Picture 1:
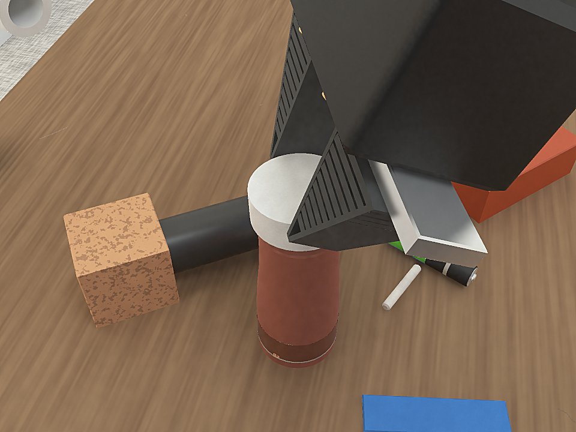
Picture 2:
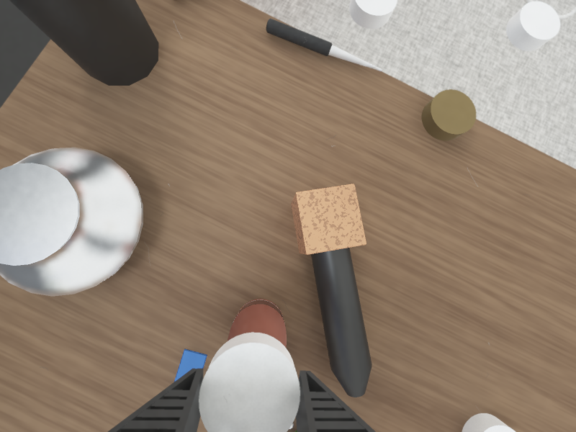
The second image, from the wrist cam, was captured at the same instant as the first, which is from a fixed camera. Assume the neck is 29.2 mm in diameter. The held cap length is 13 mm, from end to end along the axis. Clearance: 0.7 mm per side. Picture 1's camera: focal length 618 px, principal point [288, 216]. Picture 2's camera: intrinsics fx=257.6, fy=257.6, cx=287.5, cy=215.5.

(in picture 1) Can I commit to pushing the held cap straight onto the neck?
Yes. It's lined up and straight, so slide it straight on.
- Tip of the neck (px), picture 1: [300, 225]
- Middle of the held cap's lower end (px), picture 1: [300, 214]
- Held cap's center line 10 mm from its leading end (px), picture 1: [300, 192]
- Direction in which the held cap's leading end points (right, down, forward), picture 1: [0.02, 0.71, 0.71]
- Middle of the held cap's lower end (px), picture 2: [251, 378]
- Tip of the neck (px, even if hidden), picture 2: [253, 371]
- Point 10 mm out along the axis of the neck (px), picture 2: [251, 384]
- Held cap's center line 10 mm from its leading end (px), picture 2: [250, 392]
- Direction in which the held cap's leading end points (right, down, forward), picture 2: [-0.10, 0.15, 0.98]
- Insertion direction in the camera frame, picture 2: [-0.07, 0.13, 0.99]
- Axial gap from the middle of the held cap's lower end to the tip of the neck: 5.8 mm
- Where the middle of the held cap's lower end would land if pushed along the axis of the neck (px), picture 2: [252, 371]
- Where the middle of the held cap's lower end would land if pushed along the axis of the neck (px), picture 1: [300, 225]
